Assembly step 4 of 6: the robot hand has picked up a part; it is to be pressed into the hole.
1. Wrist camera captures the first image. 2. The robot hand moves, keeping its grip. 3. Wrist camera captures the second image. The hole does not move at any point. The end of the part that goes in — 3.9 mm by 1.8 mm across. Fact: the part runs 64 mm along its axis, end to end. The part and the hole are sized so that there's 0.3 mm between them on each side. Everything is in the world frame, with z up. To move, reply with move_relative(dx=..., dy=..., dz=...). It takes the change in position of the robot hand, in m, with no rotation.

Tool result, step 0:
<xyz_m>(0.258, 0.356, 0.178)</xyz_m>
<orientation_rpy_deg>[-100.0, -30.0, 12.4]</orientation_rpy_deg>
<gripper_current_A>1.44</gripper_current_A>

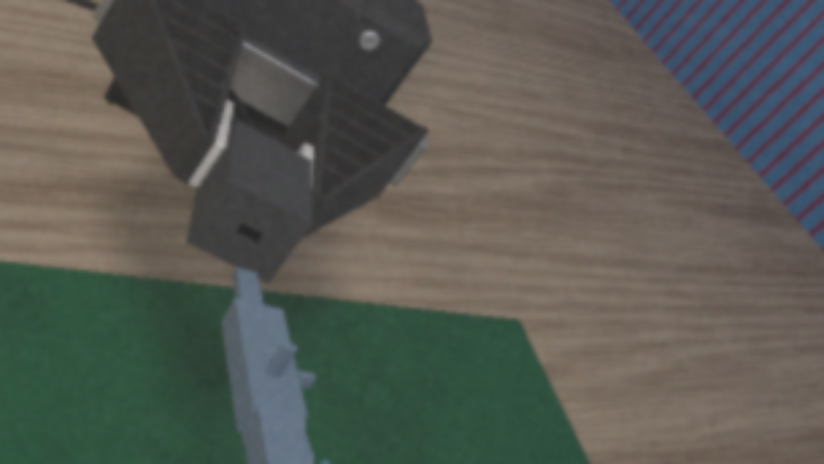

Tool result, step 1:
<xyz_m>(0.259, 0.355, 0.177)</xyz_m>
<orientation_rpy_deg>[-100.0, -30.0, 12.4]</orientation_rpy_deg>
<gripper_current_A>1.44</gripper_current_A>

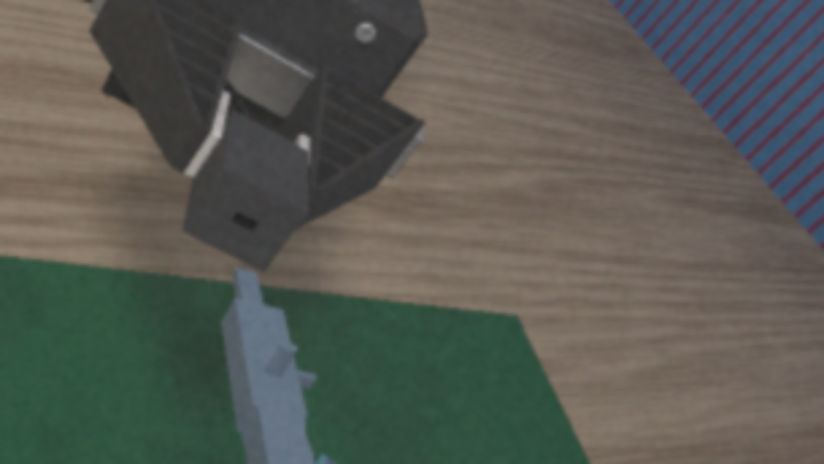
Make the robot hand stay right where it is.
move_relative(dx=0.000, dy=0.000, dz=0.000)
